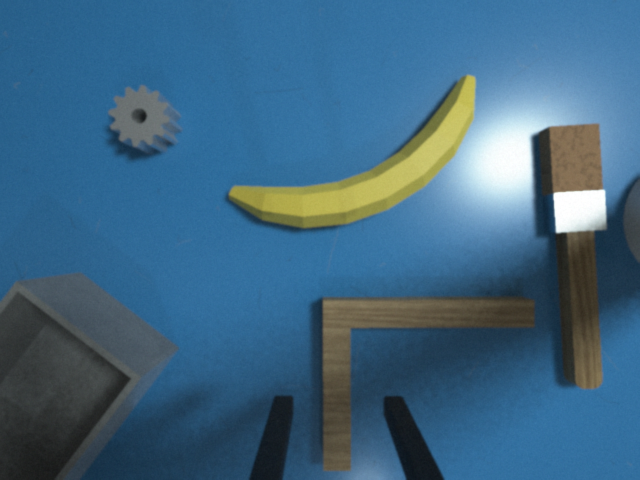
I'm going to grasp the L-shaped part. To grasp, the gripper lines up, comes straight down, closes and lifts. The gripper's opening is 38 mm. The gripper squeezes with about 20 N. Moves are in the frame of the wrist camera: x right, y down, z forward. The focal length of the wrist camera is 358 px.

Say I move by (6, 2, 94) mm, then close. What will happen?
It's held firmly, and lifts cleanly.

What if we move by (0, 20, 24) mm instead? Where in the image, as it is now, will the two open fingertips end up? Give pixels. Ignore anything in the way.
(297, 421) and (374, 421)

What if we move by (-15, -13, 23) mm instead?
(265, 357) and (343, 357)

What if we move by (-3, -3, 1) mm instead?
(286, 397) and (375, 397)

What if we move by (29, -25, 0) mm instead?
(360, 345) and (450, 345)
